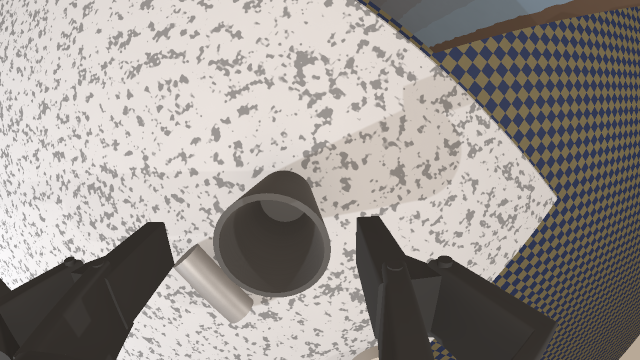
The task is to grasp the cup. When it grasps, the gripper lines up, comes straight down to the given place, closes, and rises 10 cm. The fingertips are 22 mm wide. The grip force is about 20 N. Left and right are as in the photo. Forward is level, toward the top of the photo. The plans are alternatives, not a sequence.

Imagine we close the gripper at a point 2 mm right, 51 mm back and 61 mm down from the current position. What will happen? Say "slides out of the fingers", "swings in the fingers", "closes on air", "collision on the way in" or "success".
slides out of the fingers

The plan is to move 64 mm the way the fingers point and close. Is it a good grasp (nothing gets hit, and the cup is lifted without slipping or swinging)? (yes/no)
yes

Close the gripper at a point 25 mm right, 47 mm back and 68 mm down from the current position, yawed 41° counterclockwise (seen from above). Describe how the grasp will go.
It slips out as the fingers close.

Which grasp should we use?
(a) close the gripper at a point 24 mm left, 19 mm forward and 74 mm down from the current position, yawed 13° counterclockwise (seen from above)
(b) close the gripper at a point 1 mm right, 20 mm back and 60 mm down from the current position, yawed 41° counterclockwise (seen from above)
(b)

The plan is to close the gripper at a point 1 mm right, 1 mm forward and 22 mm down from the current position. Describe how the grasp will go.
The fingers miss it, and close on air.

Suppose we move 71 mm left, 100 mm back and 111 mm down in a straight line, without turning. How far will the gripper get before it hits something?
About 48 mm
